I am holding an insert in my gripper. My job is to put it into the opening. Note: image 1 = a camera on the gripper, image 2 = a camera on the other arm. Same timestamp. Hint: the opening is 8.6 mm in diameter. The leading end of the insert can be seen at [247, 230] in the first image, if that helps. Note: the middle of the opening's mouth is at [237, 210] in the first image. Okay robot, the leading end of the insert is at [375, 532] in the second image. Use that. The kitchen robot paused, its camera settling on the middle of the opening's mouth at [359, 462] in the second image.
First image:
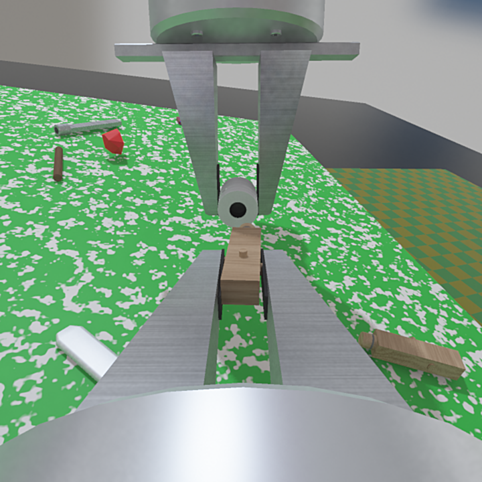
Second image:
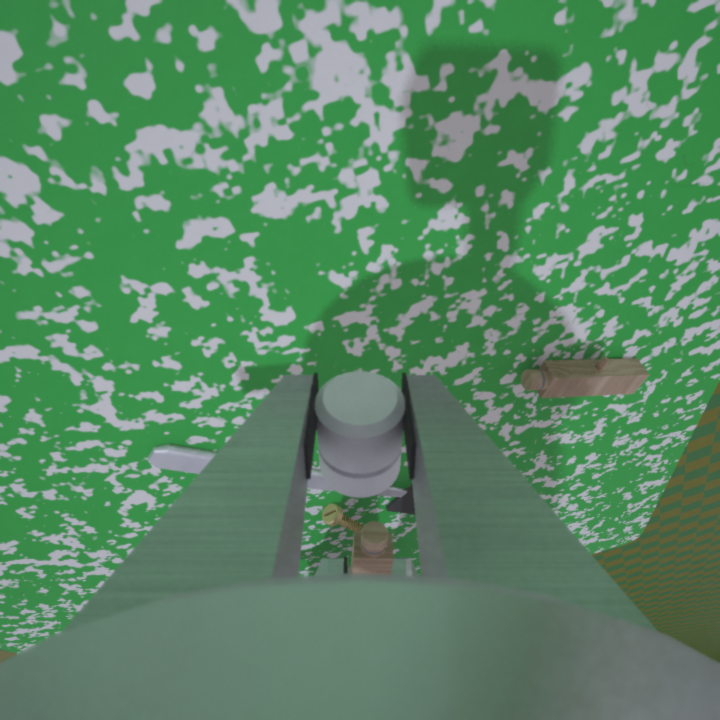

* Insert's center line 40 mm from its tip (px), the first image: [241, 278]
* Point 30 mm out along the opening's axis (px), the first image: [237, 237]
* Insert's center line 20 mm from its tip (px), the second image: [370, 569]
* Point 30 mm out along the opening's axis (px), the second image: [359, 525]
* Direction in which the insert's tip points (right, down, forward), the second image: [0.06, -0.78, -0.63]
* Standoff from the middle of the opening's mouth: 29 mm
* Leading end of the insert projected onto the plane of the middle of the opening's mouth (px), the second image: [377, 471]
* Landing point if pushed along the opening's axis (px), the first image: [246, 205]

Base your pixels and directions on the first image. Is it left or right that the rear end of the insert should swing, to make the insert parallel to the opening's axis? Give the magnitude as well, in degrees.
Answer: Right, 3 deg

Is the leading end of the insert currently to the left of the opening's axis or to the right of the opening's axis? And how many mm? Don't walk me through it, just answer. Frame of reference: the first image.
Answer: Right, 4 mm

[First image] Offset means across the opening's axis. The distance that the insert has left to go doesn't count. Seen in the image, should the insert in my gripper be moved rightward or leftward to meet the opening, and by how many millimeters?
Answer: Leftward, 4 mm

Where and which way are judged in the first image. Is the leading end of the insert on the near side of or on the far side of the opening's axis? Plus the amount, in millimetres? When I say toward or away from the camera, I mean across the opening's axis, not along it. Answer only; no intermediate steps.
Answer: Near side, 3 mm

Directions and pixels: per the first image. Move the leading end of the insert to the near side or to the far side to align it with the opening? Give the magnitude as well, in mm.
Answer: Far side, 3 mm

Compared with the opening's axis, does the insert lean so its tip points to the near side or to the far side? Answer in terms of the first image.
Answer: Far side

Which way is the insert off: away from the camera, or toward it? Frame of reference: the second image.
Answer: toward

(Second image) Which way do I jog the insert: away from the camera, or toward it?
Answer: away
